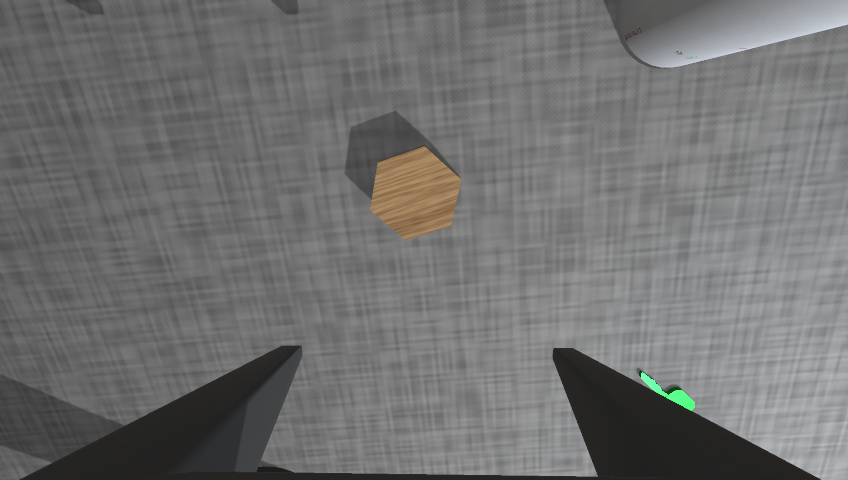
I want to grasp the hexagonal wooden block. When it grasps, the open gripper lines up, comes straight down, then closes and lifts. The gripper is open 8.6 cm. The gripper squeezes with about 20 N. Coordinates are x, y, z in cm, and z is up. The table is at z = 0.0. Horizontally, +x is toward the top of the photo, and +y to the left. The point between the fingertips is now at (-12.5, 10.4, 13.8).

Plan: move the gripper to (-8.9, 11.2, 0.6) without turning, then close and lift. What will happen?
It's held firmly, and lifts cleanly.
